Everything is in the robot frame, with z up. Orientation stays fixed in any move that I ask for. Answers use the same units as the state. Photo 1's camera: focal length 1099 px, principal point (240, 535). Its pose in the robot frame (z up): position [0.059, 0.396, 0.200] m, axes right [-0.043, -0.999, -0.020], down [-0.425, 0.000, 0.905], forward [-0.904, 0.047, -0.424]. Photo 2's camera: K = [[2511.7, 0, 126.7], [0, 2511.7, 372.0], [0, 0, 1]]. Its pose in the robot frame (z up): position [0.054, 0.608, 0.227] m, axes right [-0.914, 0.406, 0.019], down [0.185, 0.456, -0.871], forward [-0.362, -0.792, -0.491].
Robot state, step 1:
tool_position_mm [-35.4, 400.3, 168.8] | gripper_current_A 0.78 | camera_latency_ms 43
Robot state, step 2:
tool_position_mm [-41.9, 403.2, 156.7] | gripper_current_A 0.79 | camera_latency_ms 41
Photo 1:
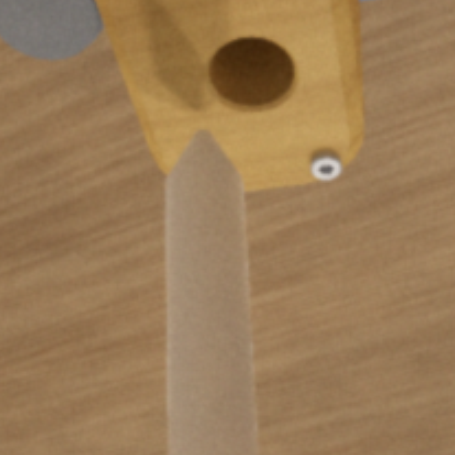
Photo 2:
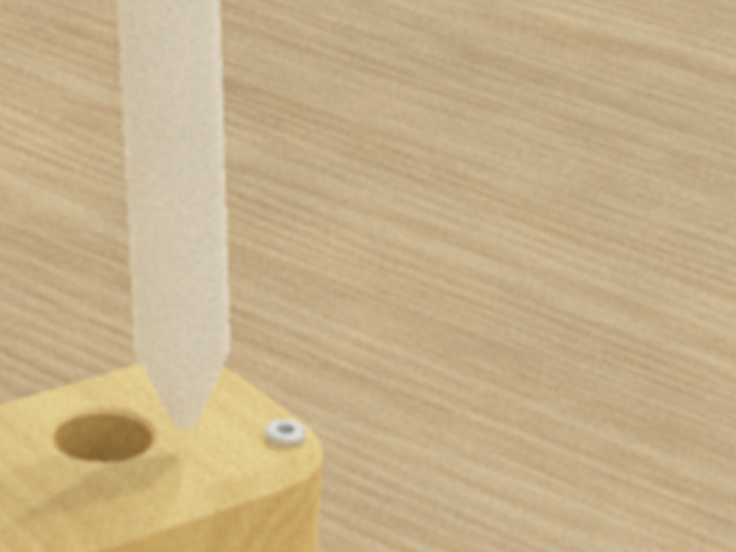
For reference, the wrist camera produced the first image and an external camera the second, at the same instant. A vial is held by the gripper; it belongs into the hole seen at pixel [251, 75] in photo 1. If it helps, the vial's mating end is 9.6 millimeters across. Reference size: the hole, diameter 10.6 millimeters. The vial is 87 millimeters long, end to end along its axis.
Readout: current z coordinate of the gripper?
156.7
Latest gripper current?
0.79 A
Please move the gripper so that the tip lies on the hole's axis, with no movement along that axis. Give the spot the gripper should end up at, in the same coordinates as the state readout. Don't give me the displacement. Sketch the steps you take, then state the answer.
Now at [-41.9, 403.2, 156.7]
Move by [6.5, -6.4, 0.0]
x: -41.9 + 6.5 = -35.4
y: 403.2 - 6.4 = 396.8
z: 156.7 + 0.0 = 156.7
Answer: [-35.4, 396.8, 156.7]
